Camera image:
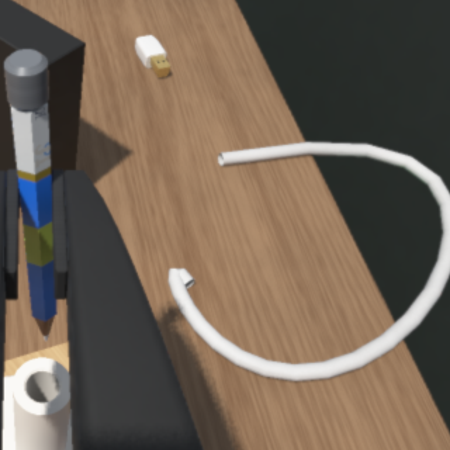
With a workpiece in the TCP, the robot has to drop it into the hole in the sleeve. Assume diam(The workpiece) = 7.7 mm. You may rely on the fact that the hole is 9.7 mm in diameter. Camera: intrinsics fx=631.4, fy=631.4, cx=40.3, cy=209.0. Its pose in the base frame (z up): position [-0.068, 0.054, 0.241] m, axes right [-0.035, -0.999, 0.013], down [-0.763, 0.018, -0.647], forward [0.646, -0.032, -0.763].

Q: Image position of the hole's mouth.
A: (42, 385)
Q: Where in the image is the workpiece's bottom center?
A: (46, 339)
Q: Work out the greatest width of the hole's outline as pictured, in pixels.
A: 34 px
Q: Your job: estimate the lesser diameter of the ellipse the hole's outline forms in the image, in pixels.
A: 32 px
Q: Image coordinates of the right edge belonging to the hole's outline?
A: (59, 386)
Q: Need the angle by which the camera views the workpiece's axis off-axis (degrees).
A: 31.2°
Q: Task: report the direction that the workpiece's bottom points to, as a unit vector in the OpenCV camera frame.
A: [0.04, 0.68, 0.73]
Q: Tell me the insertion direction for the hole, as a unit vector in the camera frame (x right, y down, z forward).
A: [-0.01, 0.65, 0.76]
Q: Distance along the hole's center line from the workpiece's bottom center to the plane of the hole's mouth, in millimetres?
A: 12.0 mm
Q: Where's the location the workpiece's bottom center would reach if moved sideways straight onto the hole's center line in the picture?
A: (43, 366)
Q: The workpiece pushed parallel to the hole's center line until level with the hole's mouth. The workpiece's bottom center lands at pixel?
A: (45, 359)
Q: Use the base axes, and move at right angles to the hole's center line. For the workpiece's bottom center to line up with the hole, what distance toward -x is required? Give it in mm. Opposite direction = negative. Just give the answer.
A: 8.1
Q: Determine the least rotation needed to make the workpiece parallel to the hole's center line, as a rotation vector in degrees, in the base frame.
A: [3, -3, 0]
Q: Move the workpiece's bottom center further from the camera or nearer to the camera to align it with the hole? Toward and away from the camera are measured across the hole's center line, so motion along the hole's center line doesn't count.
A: Nearer
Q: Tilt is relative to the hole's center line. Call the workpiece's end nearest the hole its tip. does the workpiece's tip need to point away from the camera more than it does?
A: yes
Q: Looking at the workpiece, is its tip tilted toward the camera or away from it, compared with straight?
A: toward
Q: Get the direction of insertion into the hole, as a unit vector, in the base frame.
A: [0.00, 0.00, -1.00]
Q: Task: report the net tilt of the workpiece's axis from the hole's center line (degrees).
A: 4.1°
